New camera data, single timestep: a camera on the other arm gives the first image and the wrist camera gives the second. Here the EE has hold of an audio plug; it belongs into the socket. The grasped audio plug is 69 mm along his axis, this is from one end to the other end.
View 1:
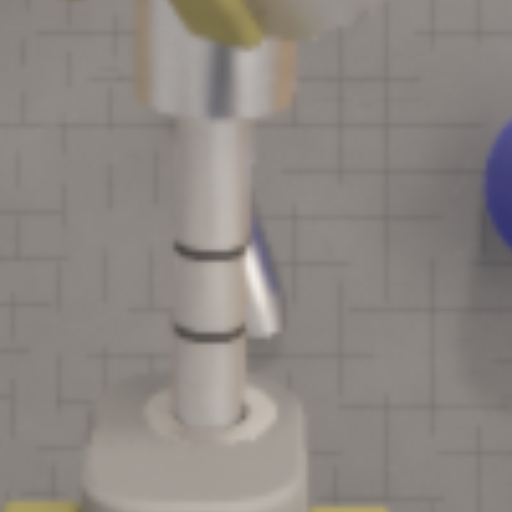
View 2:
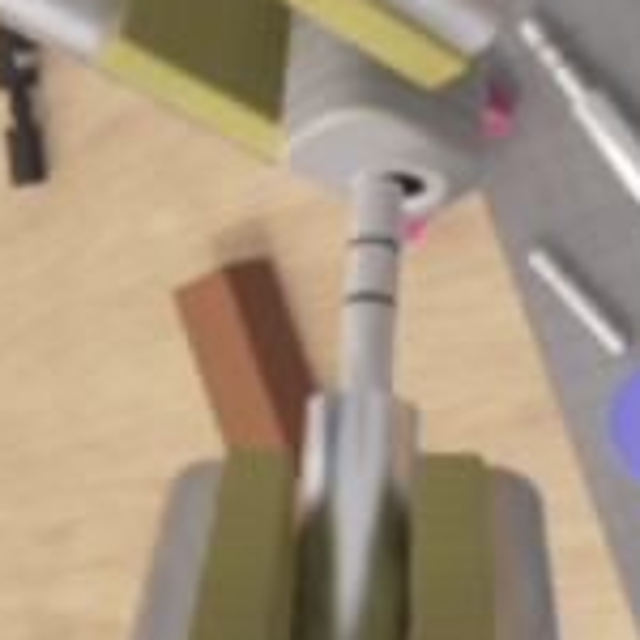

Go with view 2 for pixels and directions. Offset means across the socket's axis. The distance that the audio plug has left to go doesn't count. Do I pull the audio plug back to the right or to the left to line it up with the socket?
right

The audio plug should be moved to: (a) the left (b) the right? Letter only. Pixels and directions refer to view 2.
b

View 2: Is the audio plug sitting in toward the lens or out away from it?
in

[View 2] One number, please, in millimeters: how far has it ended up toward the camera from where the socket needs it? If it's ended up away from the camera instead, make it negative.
+2.4 mm

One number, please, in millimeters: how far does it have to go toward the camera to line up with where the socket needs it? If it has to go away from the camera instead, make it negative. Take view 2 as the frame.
-2.4 mm
